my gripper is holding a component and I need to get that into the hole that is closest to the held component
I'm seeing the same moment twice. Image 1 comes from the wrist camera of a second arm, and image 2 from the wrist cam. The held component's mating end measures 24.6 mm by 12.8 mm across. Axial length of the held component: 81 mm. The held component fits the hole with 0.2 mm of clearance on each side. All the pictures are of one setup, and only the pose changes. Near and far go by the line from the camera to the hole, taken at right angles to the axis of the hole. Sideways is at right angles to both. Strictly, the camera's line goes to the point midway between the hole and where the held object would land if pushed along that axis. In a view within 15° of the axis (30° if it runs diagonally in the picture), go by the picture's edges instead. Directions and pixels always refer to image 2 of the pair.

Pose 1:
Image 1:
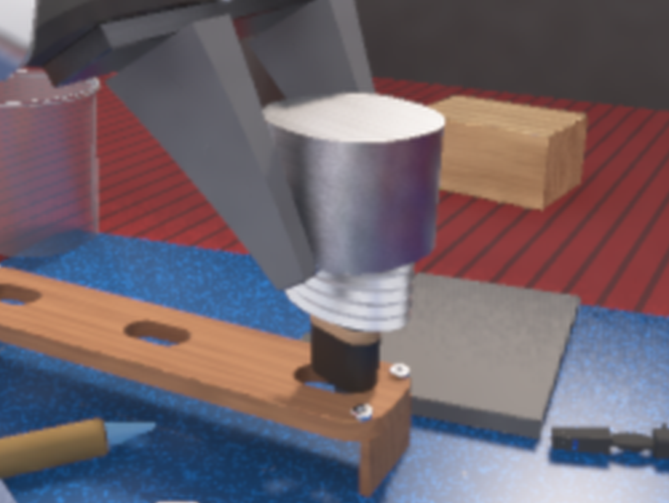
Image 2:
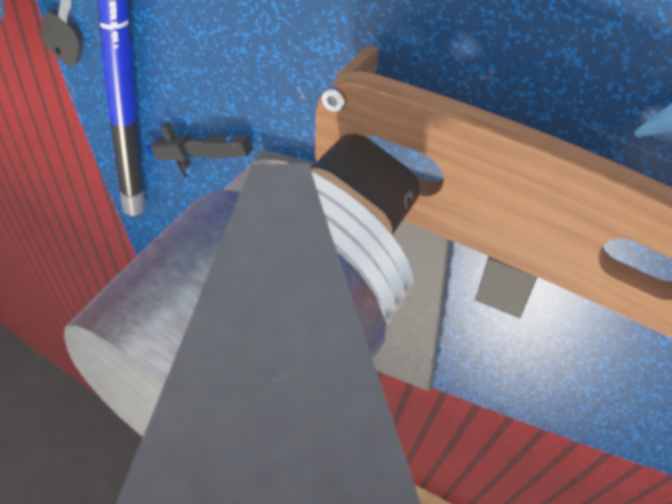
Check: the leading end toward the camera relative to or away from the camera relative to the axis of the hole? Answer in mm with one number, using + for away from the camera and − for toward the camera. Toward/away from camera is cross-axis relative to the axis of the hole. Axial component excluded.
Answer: 2
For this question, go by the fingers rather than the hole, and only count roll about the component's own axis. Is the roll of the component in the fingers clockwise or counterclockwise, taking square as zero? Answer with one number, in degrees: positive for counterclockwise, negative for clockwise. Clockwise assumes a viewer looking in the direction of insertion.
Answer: -20
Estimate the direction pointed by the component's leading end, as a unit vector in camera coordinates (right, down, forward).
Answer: [0.54, -0.65, 0.54]

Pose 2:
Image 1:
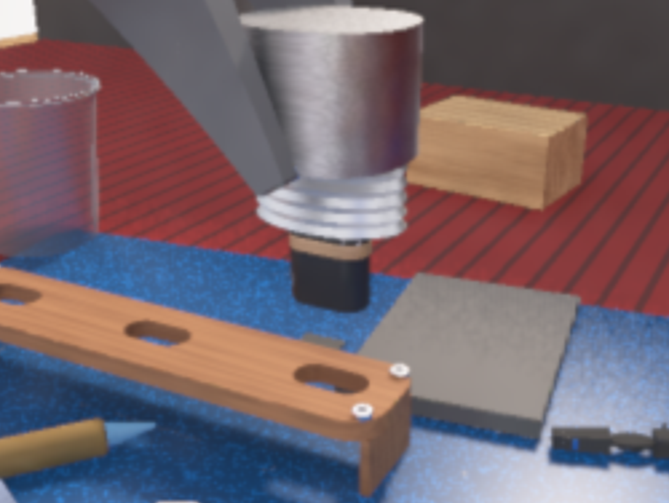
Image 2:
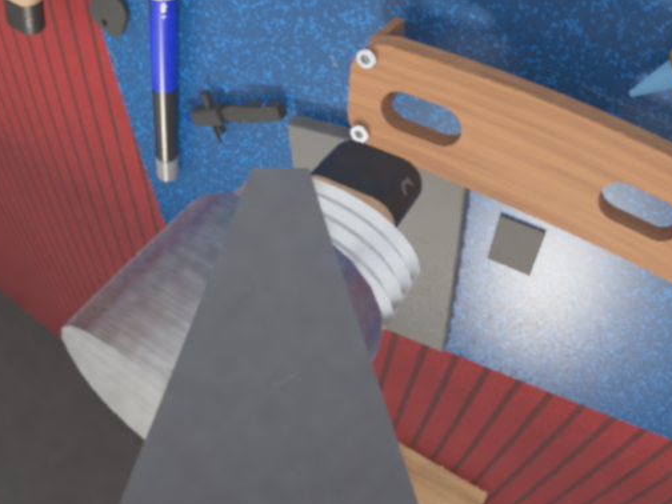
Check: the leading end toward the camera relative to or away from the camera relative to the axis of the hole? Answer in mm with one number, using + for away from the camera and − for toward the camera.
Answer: 0
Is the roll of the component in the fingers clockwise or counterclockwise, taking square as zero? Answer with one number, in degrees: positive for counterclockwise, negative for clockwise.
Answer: 0
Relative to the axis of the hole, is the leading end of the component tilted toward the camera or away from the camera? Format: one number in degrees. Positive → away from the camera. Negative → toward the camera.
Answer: 0
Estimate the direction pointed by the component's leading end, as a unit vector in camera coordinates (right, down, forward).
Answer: [0.54, -0.65, 0.54]

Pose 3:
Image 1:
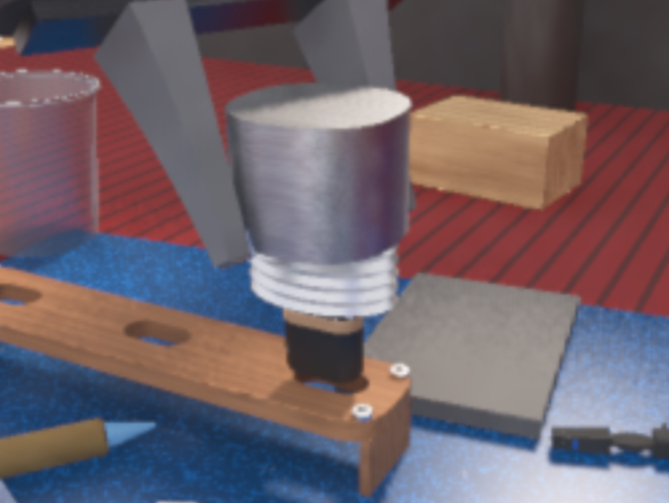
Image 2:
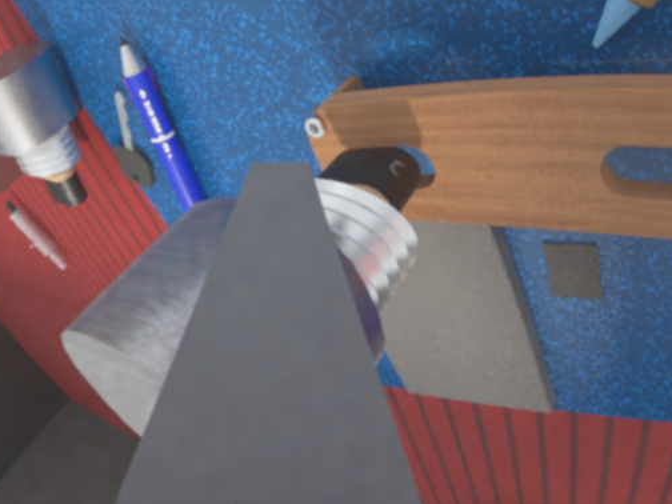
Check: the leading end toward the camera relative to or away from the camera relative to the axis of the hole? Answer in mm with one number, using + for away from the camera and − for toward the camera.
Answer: -2
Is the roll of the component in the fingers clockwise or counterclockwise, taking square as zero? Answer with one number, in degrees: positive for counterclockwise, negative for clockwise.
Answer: 27
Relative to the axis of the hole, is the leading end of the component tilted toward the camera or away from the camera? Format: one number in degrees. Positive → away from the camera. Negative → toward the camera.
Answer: 1
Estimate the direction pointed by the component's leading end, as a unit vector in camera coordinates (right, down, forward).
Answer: [0.54, -0.65, 0.54]

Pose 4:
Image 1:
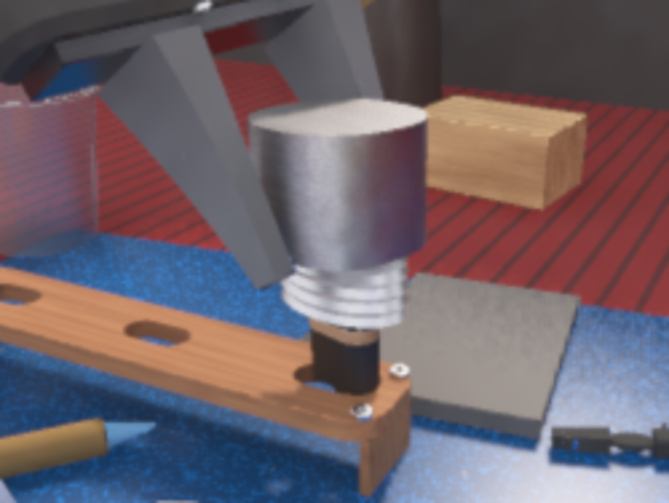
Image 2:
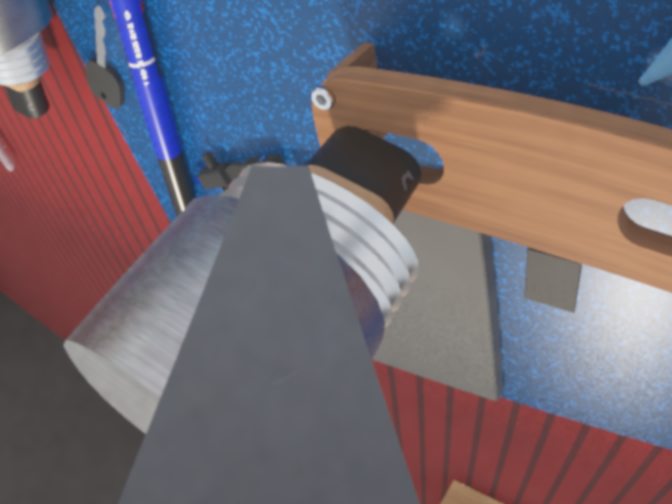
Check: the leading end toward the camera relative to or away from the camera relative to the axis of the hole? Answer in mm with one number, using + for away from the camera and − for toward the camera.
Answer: 3
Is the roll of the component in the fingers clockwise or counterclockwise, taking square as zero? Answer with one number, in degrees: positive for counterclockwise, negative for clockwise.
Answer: -7
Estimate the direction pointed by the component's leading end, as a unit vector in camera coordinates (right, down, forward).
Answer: [0.52, -0.70, 0.49]

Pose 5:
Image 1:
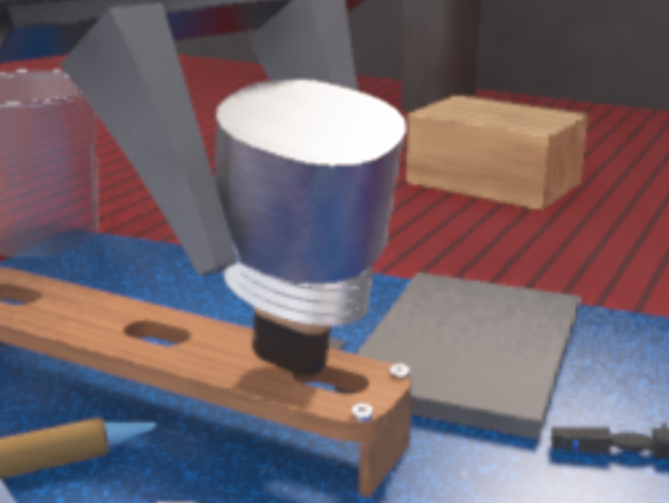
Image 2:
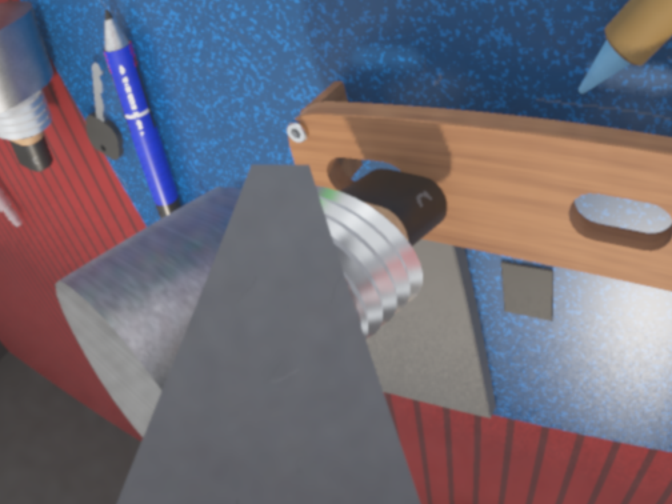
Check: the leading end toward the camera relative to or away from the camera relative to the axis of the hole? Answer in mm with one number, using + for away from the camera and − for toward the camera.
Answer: -10
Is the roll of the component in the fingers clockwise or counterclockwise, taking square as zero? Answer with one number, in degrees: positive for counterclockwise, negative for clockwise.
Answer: 20
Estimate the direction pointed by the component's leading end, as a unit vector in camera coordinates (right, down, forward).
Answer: [0.70, -0.50, 0.50]

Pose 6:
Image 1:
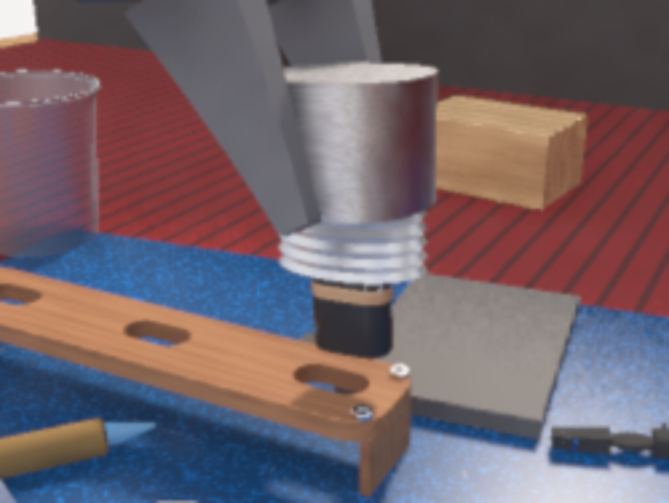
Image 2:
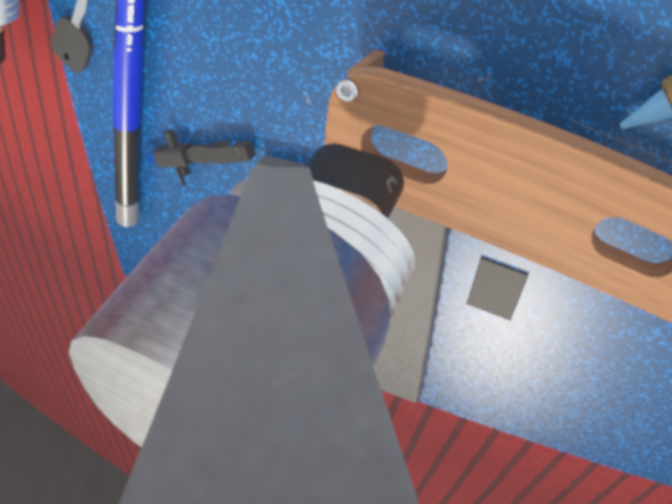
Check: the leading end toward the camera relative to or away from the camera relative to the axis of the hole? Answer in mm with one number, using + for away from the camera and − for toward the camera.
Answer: 4
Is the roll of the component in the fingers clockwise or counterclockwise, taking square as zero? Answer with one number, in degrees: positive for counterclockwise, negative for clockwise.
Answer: 0
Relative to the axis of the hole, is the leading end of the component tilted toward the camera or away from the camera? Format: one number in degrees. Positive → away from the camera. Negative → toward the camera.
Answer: -2
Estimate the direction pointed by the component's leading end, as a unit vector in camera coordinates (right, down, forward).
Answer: [0.43, -0.66, 0.62]
